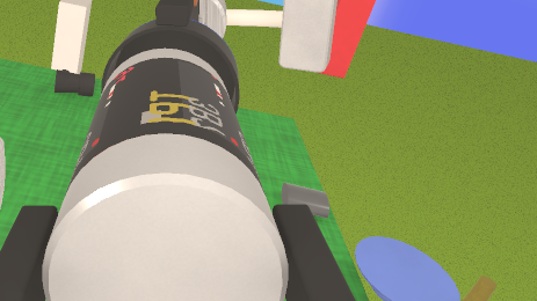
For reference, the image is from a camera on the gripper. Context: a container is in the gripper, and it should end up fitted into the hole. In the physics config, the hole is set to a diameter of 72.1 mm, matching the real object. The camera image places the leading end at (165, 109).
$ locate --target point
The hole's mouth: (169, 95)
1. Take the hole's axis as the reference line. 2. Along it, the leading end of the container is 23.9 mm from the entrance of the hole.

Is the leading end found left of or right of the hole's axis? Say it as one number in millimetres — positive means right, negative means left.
0

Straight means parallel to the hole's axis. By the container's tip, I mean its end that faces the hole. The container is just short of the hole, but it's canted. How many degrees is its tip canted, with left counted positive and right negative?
+7°
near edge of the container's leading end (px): (183, 54)
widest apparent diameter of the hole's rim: 131 px
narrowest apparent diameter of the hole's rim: 122 px
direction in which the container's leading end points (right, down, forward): [-0.01, -0.33, 0.94]
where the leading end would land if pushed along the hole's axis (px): (170, 94)
